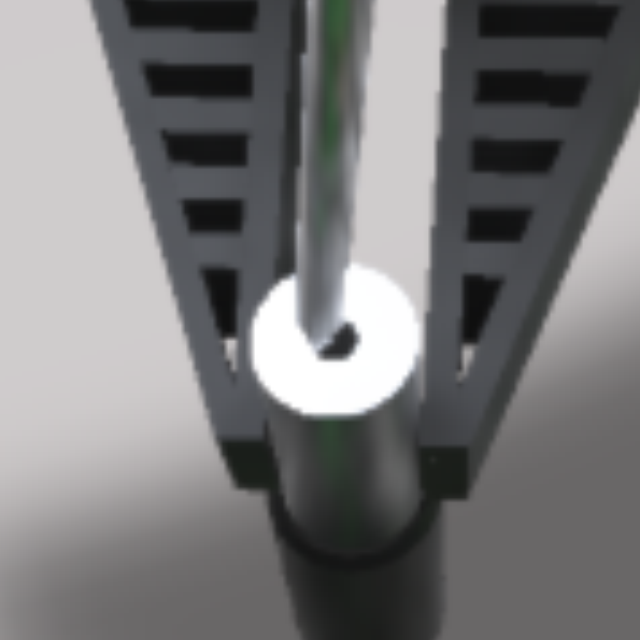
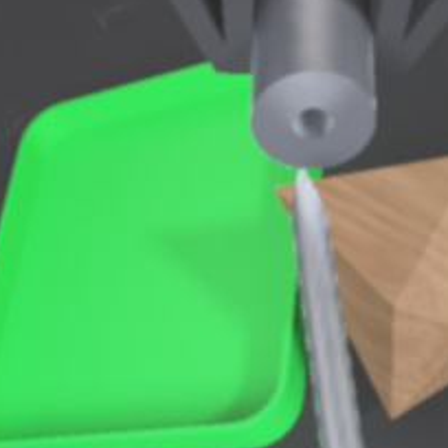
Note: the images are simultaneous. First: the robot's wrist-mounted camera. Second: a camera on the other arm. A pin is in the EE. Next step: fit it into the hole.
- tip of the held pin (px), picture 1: [315, 351]
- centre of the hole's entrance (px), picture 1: [334, 339]
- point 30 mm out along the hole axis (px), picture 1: [296, 50]
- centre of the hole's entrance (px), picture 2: [312, 124]
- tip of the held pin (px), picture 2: [301, 171]
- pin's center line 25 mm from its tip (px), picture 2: [338, 425]
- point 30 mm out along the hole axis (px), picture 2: [316, 439]
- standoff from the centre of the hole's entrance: 3.0 mm
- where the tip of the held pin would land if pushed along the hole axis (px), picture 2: [301, 145]
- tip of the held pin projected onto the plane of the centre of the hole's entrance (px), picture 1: [318, 373]
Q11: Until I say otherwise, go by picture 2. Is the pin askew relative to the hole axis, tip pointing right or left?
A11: left
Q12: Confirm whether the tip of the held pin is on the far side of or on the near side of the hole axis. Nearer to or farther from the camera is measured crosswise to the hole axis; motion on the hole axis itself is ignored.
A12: far side
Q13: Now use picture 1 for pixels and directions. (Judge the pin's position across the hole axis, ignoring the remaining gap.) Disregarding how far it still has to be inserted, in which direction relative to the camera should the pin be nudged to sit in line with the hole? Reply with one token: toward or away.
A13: away
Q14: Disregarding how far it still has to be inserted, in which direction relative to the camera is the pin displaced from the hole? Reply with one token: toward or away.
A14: toward
